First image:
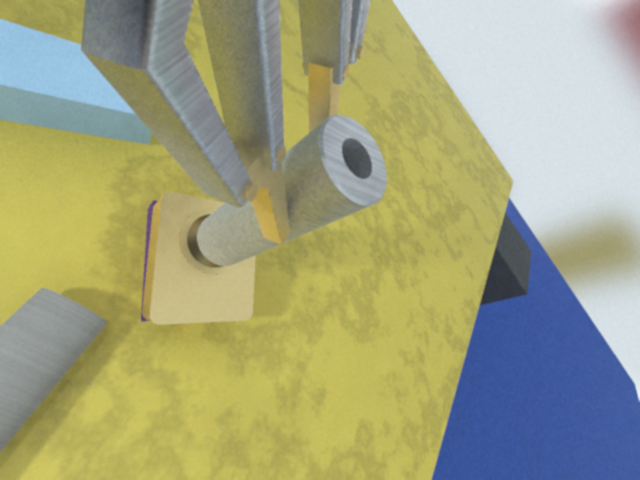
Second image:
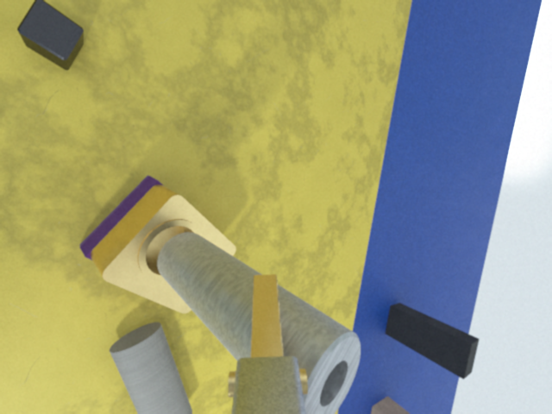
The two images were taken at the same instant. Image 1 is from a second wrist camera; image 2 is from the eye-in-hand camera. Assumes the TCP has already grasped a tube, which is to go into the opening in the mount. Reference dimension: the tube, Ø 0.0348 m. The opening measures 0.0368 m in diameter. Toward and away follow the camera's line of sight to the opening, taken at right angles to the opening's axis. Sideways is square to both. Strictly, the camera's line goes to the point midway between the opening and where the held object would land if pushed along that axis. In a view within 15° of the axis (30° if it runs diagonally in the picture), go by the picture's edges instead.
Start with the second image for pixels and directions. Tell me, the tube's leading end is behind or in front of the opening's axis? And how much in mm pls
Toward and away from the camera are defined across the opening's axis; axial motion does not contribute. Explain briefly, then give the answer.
The second image: tip at (184,257), opening at (173,251)
The first image: tip at (224,239), opening at (215,240)
Let g be the gap along the axis, d the offset away from the second image's camera, and s the offset downward in the second image
s ≈ -1.5 mm
In the second image it looks 8.1 mm out along the axis: 0.62 g + 0.78 d + 0.01 s = 8.1
In the first image it looks 5.4 mm out along the axis: 0.36 g - 0.48 d - 0.8 s = 5.4
Solving: g = 12.4 mm, d = 0.5 mm
Answer: 0.5 mm behind
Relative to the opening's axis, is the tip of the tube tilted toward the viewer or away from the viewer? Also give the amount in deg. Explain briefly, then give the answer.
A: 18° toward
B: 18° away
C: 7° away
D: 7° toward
If it were straight, the tube would be seen about 41° from end-on
It's seen about 34° from end-on
Its tail end leans 41 - 34 = 7° toward the viewer, so its tip points away from the viewer
Answer: C
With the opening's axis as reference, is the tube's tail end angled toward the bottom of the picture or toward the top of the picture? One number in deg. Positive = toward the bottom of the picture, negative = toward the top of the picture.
-1
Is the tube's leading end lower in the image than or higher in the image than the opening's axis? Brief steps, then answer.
Tip at (184,257), opening at (173,251)
Gap along the axis ≈ 12.3 mm
Pushed straight in, it lands at (175,249)
Its miss has a component of 2.4 px toward the top of the picture
Scale that way ≈ 1.55 px/mm
Offset = 2.4 / 1.55 = 1.5 mm
Answer: Higher
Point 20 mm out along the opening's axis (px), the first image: (226,236)
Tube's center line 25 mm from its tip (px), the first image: (241,228)
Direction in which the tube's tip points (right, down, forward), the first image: [-0.62, 0.24, 0.74]
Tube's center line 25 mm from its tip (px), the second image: (202,272)
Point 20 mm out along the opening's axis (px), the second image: (188,264)
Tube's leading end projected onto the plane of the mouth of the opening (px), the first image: (217,241)
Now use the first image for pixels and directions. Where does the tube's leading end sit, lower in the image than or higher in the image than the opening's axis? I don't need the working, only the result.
Lower
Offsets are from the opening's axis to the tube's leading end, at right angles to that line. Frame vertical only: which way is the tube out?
Toward the bottom
